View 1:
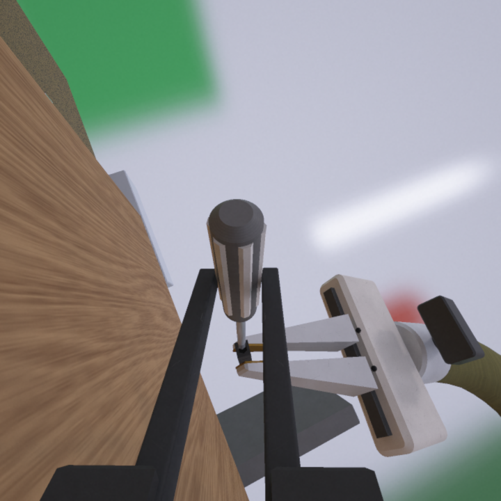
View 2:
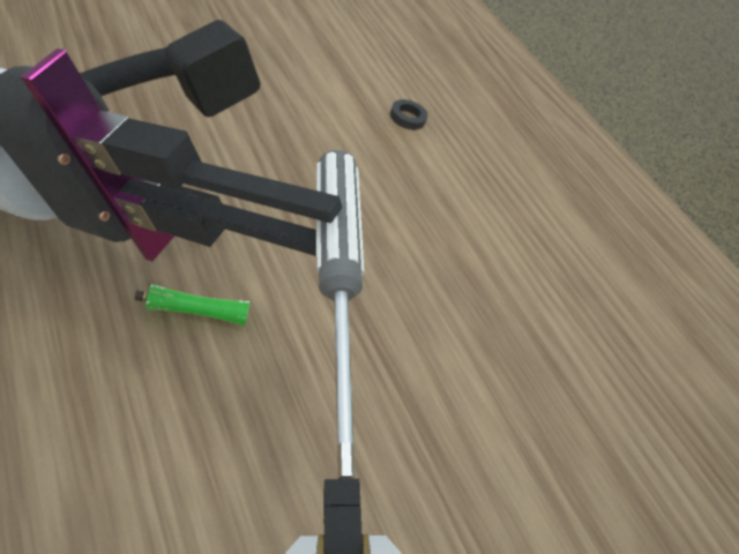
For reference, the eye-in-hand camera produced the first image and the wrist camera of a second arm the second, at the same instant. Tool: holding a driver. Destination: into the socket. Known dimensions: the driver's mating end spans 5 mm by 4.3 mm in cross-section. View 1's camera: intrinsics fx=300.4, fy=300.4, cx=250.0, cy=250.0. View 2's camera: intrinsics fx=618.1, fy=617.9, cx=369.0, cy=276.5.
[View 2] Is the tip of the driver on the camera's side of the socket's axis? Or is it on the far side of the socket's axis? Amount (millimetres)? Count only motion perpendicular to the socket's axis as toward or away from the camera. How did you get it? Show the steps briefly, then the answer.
View 2: tip at [346, 479], socket at [341, 485]
View 1: tip at [241, 345], socket at [242, 348]
Let g be the gap along the axis, d the offset away from view 2's camera, and s the offset to the right in view 2
s ≈ 1.5 mm
In view 2 it looks 1.5 mm out along the axis: 0.93 g - 0.36 d = 1.5
In view 1 it looks 0.0 mm across the axis (right is positive): -1.0 d + 0.07 s = 0.0
Solving: g = 1.7 mm, d = 0.1 mm
Answer: Far side, 0.1 mm
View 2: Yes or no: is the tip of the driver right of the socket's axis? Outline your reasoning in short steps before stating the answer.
Tip at [346, 479], socket at [341, 485]
Gap along the axis ≈ 1.6 mm
Pushed straight in, it lands at [346, 485]
Its miss has a component of 5.5 px right
Scale that way ≈ 3.59 px/mm
Offset = 5.5 / 3.59 = 1.5 mm
Answer: Yes
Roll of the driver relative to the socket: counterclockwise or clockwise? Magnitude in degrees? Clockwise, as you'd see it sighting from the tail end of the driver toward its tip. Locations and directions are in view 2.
Unclear from this view: probably between 15 degrees clockwise and 15 degrees counterclockwise. A closer look or another angle would help.
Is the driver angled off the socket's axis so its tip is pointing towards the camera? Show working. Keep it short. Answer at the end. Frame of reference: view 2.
Tip at [346, 479]
50 mm back along its center line: [342, 328]
If it were straight, that would be at [342, 332]
The difference has a component of 4.5 px towards the camera
At about 1.73 px/mm, that's 4.5 / 1.73 = 2.6 mm
Its tail end leans asin(2.6 / 50) = 3° that way, so its tip points away from the camera
Answer: No
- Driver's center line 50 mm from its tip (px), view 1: [240, 318]
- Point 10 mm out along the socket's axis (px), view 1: [241, 344]
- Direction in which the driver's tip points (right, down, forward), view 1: [-0.01, 0.53, 0.85]
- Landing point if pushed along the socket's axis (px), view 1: [241, 346]
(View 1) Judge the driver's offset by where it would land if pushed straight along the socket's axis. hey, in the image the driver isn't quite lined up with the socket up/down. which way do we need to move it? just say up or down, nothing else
down
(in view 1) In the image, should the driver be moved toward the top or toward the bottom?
Bottom
